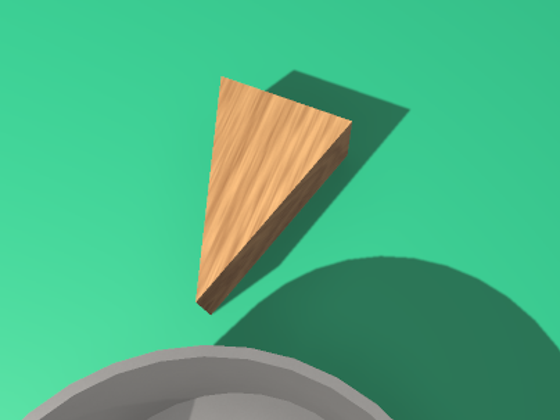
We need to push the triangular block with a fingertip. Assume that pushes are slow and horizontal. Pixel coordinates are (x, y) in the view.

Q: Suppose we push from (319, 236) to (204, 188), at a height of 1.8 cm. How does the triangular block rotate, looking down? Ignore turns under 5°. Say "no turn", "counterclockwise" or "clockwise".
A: clockwise
